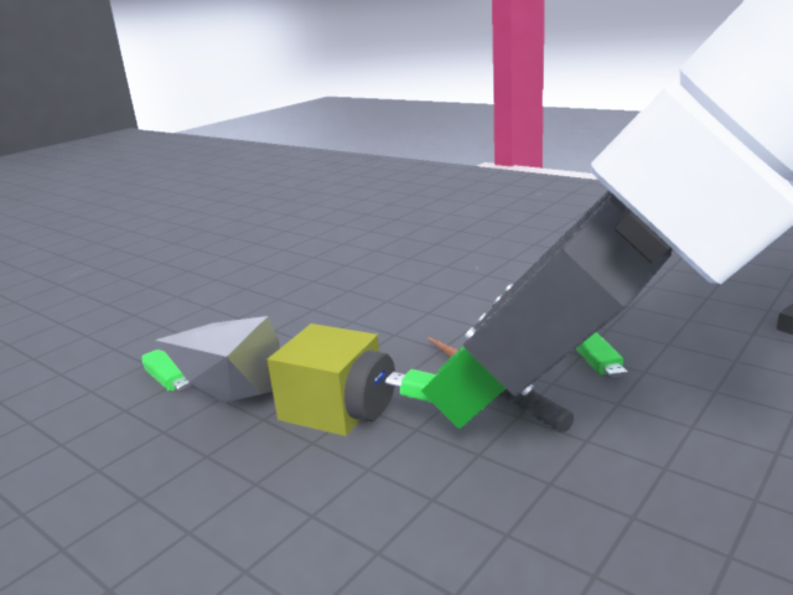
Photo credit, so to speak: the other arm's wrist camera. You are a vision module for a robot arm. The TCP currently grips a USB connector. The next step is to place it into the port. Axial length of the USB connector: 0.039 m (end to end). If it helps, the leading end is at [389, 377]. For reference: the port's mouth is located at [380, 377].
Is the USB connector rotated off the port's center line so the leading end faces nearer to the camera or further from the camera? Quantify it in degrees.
5° nearer
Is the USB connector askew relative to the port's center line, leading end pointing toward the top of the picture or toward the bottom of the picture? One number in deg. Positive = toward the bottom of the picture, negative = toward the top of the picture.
-3
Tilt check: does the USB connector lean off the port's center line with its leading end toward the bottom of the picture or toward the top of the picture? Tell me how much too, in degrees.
3° up
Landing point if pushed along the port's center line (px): [379, 375]
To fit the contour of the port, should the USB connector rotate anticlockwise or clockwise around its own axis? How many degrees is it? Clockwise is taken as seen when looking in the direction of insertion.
Unclear from this view: somewhere between 7° clockwise and 21° anticlockwise. I'd look again from closer, or from another side.
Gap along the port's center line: 4.6 mm
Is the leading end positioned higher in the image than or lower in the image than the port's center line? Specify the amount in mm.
0.6 mm higher
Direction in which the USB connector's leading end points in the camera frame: [-0.92, -0.18, 0.35]
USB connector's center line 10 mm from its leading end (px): [412, 383]
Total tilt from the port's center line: 6°
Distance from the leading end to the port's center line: 1.0 mm
